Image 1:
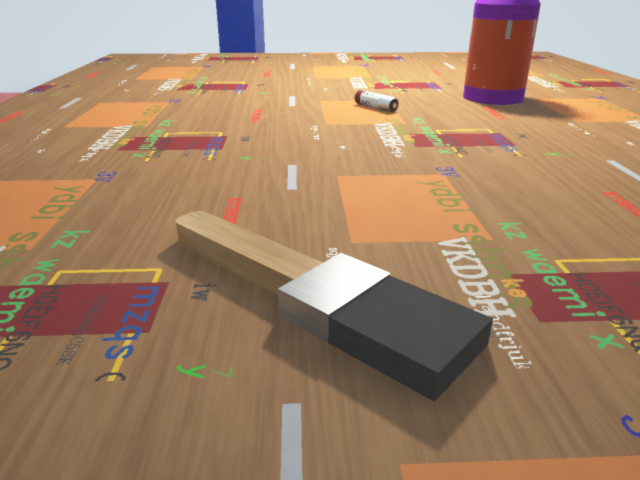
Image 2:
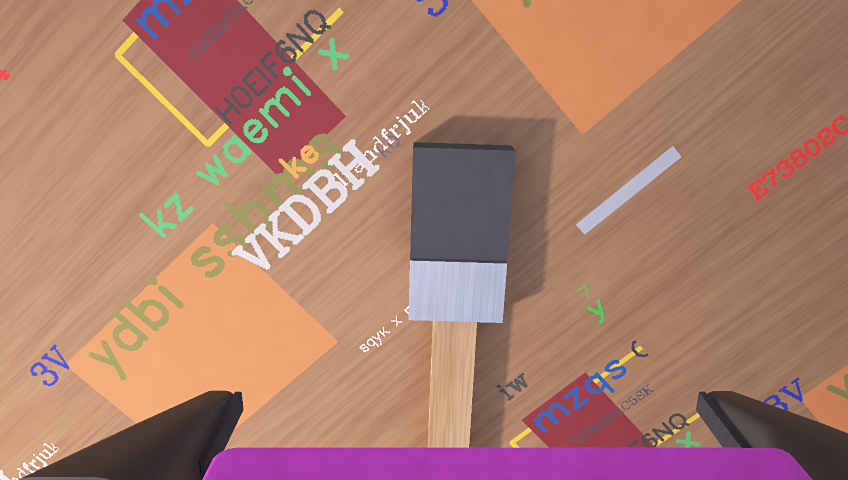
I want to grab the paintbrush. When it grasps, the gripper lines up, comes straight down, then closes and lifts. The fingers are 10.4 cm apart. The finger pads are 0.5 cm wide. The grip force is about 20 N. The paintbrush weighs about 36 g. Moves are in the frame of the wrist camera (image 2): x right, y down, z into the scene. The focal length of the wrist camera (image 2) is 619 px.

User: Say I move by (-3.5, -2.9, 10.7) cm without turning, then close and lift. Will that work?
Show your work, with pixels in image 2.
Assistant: Open fingertips: (235, 258) and (493, 258)
Their height above the table: 1.0 cm
Way in: a finger hits the paintbrush at (494, 263).
Answer: No.

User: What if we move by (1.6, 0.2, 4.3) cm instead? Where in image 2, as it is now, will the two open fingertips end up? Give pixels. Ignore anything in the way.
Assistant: (340, 369) and (688, 369)

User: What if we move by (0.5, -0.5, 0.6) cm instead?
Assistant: (270, 370) and (704, 371)
